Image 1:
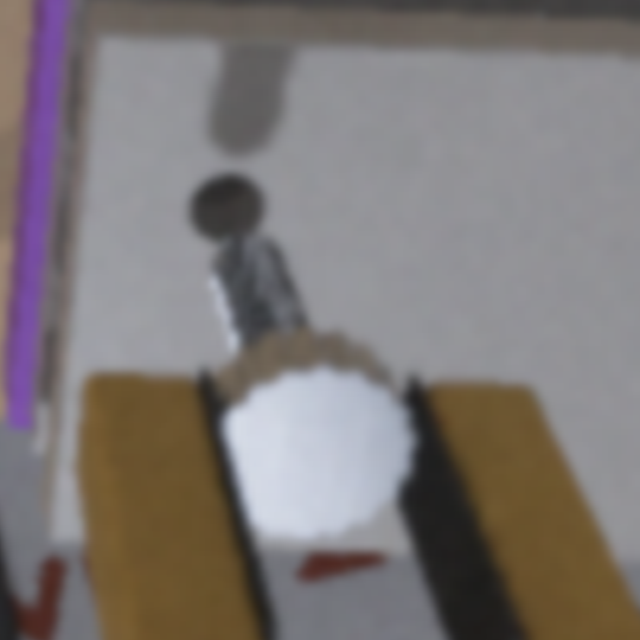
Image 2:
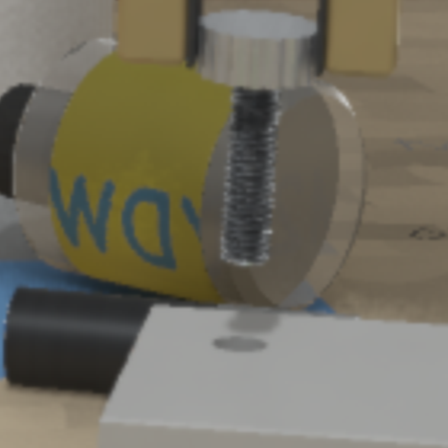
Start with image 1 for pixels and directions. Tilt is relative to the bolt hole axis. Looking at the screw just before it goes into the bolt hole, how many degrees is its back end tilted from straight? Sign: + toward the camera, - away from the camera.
-2.1°
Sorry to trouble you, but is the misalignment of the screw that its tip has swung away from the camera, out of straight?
No
